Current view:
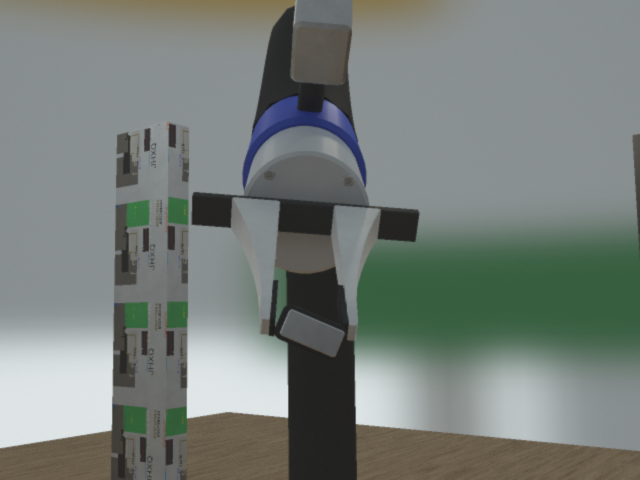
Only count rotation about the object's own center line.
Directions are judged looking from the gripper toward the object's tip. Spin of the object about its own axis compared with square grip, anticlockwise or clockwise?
anticlockwise
